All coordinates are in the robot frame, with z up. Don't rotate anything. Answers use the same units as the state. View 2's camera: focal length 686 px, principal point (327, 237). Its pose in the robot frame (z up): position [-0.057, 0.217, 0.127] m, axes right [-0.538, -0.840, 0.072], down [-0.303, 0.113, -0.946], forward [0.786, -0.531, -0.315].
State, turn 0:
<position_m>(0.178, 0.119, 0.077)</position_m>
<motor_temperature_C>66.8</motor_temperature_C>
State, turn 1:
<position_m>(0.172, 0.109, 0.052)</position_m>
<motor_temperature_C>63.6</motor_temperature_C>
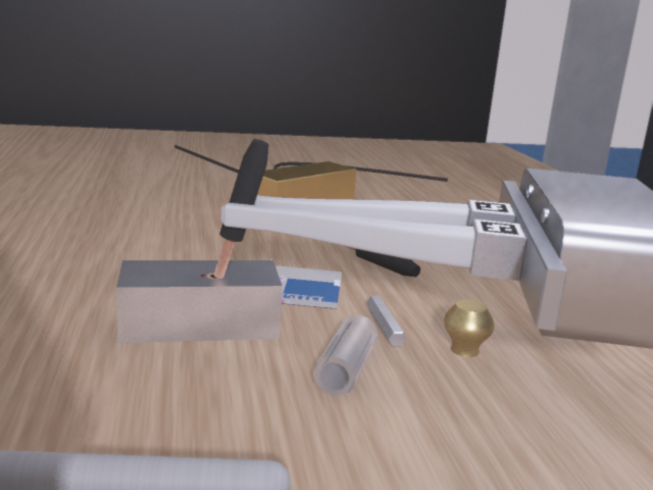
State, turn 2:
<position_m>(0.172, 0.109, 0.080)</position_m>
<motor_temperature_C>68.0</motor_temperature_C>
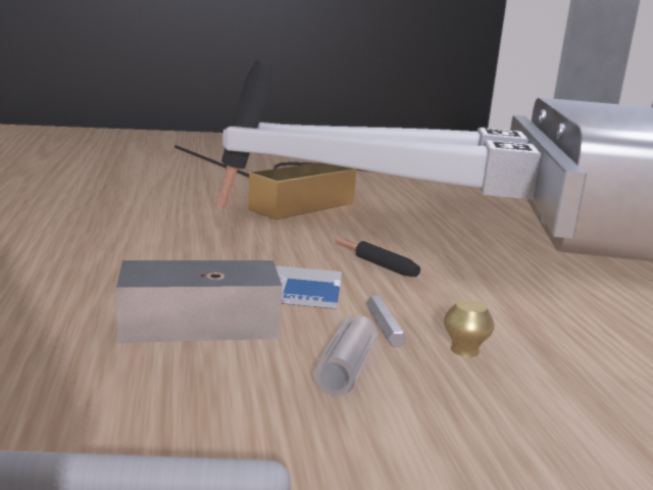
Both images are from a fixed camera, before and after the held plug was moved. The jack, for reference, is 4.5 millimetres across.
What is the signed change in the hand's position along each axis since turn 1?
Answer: (0.000, 0.000, 0.028)

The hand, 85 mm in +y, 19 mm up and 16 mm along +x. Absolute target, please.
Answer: (0.188, 0.194, 0.099)

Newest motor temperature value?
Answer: 68.0 C
